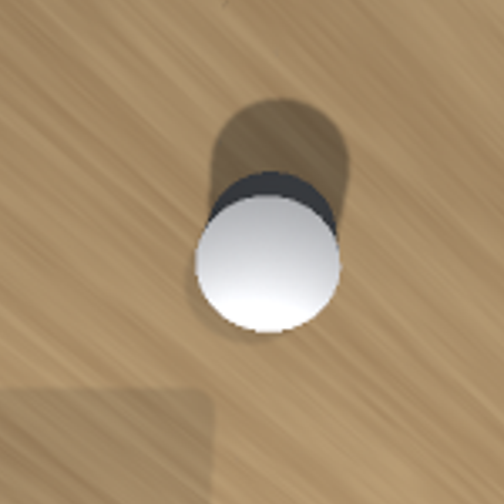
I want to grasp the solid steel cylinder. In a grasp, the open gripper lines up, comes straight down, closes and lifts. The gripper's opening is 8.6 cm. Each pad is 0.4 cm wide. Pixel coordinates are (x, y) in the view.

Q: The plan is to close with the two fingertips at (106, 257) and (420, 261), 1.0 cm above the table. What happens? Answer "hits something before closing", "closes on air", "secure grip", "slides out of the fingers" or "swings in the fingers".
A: secure grip
